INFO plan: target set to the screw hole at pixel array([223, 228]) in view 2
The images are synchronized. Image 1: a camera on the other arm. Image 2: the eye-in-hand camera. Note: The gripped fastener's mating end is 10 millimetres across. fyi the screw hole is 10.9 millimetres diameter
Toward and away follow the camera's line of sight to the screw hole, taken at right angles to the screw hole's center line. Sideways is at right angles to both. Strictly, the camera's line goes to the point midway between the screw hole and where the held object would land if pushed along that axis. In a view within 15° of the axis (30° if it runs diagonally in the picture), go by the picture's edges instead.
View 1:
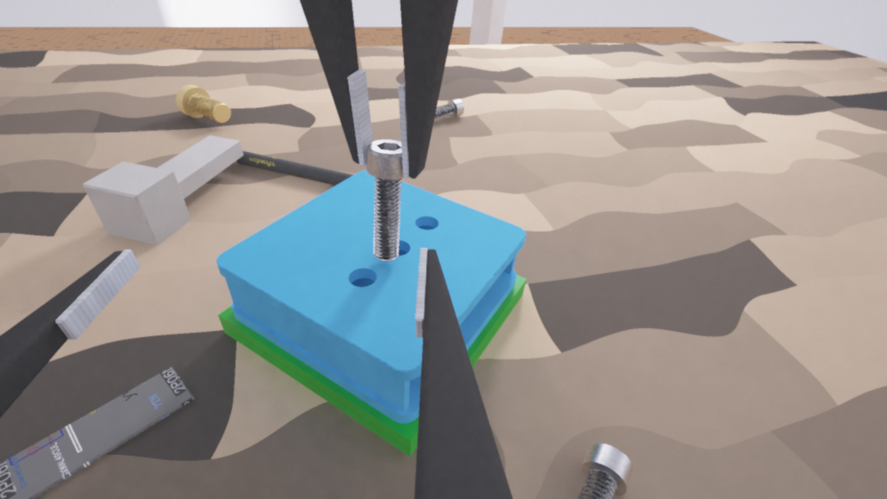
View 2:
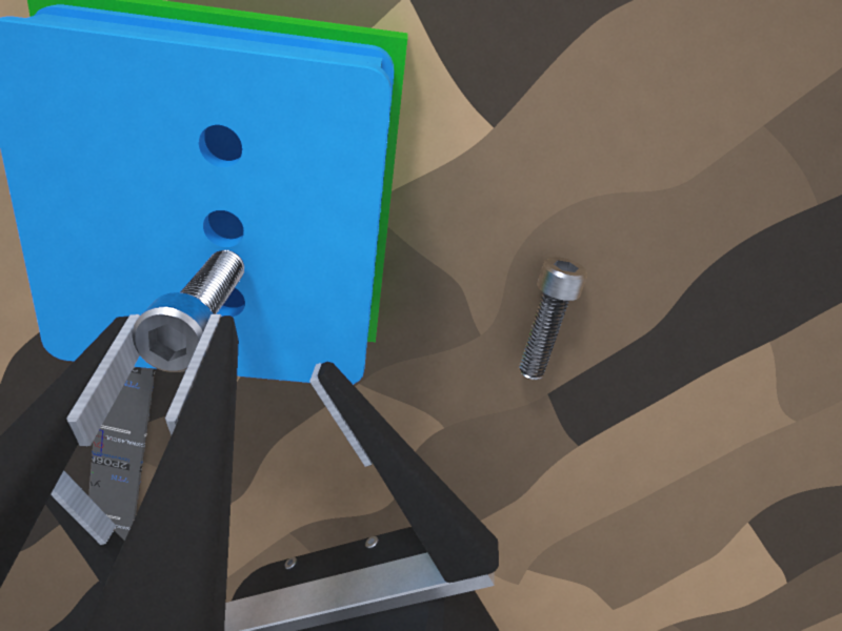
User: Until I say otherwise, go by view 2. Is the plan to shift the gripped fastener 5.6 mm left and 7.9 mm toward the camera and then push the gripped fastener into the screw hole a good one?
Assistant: No. Tilt the gripped fastener's back end 4.2° right and 4.6° away from the camera, pivoting on its leading end. Then make that move, and slide it straight in.
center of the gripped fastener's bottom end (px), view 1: [386, 255]
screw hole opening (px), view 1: [397, 247]
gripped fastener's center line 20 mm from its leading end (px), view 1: [387, 211]
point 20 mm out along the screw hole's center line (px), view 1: [397, 208]
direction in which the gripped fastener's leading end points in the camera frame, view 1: [-0.09, 0.84, 0.54]
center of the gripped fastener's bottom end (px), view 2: [227, 266]
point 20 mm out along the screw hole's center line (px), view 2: [203, 262]
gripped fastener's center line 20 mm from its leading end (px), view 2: [204, 295]
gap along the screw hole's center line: 3.1 mm
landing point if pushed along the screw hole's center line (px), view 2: [229, 261]
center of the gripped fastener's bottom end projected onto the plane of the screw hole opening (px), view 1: [386, 261]

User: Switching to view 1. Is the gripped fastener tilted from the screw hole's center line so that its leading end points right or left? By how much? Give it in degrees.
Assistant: left, 2.3°

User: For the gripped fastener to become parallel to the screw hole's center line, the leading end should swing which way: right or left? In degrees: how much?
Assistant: right, 2.3°
